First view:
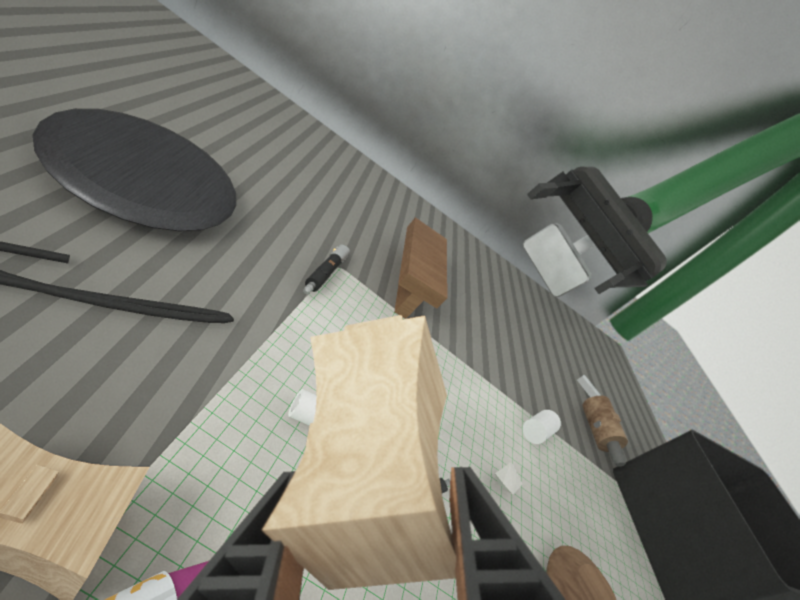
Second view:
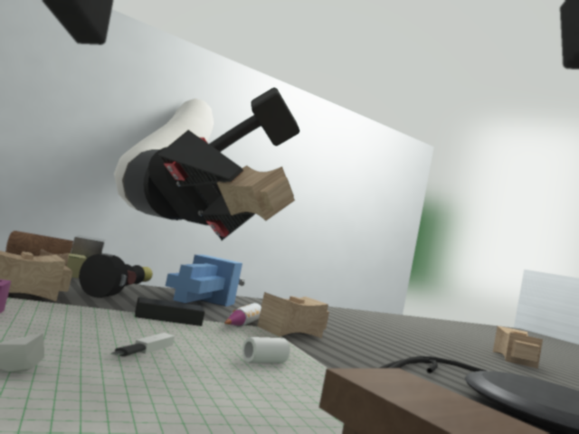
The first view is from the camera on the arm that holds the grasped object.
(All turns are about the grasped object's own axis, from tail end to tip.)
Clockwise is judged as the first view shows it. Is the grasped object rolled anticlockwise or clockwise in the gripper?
Anticlockwise
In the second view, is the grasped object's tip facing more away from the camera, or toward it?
Toward
